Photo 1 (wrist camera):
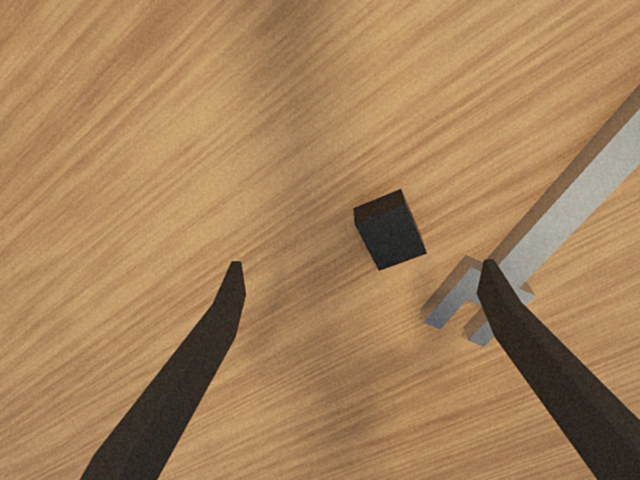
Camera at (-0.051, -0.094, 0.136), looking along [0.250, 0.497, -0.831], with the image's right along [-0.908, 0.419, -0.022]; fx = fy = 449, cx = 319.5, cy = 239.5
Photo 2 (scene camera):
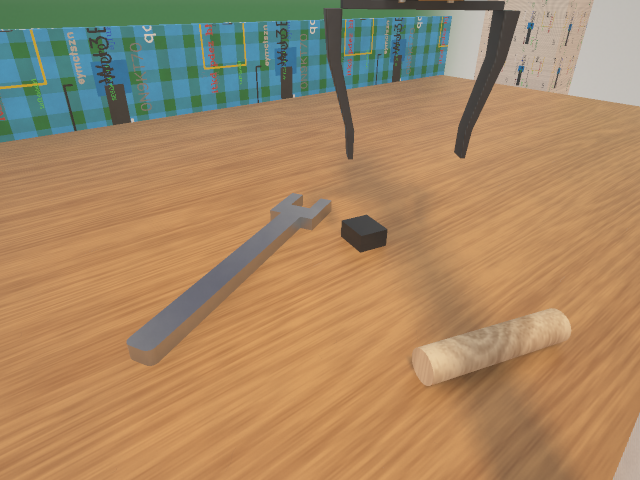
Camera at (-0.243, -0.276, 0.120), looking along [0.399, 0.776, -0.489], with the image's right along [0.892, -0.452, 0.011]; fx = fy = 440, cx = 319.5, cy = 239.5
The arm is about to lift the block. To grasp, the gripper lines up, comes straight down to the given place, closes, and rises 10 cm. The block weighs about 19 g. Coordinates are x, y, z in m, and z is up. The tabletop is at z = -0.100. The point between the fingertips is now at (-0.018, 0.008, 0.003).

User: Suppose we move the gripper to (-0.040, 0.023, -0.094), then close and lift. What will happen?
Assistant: The fingers miss it, and close on air.

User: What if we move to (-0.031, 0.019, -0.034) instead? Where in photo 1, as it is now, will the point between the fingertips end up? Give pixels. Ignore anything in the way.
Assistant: (391, 235)

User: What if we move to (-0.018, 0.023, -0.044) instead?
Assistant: (367, 239)

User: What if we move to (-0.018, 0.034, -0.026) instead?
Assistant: (378, 279)

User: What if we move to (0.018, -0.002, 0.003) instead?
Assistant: (264, 289)

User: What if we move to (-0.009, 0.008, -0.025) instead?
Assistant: (339, 243)

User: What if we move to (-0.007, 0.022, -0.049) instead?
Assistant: (344, 240)

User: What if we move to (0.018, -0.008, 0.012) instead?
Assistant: (254, 295)

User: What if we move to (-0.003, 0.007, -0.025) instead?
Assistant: (324, 247)
